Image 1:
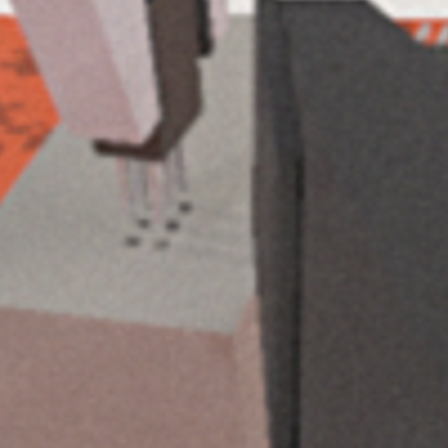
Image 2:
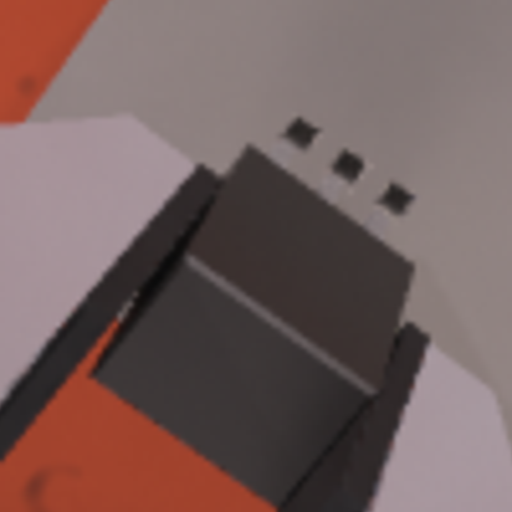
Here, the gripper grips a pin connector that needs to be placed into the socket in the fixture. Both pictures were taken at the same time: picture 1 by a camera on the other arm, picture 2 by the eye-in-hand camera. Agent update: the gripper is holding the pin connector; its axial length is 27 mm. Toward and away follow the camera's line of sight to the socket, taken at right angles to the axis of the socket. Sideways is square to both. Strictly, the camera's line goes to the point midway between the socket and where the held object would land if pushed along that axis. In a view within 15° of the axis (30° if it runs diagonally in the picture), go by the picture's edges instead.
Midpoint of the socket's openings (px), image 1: (158, 223)
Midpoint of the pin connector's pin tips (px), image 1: (157, 203)
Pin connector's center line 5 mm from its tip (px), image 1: (153, 163)
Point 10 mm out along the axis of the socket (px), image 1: (146, 146)
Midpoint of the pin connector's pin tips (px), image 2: (313, 206)
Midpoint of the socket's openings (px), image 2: (331, 190)
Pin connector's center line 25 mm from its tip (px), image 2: (238, 372)
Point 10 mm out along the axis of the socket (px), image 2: (302, 240)
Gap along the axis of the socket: 2.9 mm
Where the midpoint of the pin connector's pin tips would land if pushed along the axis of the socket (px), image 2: (321, 192)
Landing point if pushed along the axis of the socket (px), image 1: (160, 225)
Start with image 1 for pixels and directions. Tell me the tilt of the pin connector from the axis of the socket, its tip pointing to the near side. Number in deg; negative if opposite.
2
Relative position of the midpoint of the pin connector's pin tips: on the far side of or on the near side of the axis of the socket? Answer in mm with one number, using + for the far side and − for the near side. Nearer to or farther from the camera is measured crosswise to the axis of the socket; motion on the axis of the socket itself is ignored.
-0.6
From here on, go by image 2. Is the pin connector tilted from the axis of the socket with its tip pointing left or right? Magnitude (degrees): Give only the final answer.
Left, 2°
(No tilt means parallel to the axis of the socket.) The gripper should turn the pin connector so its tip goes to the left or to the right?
So the tip goes to the right.
